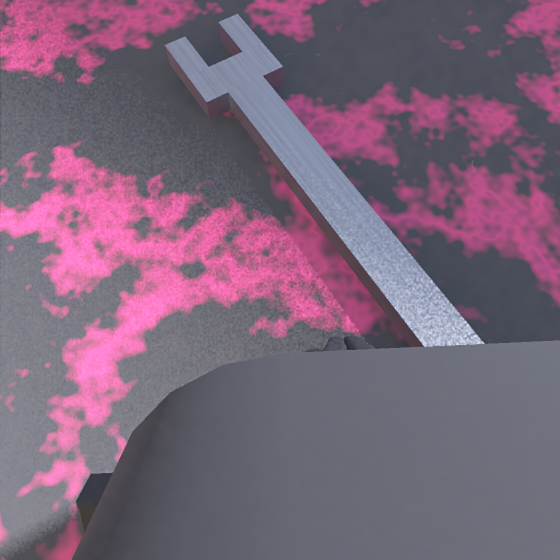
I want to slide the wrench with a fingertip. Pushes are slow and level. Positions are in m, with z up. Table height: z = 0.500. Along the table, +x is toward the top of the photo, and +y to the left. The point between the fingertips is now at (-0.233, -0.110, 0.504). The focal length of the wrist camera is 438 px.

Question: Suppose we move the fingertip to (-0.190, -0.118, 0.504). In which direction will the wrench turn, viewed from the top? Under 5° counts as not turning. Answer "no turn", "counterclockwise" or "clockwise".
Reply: counterclockwise

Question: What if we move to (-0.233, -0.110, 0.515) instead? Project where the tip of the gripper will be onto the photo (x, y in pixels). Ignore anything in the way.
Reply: (348, 332)

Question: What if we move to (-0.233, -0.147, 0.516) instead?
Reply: (501, 329)

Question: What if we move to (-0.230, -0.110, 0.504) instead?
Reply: (342, 334)
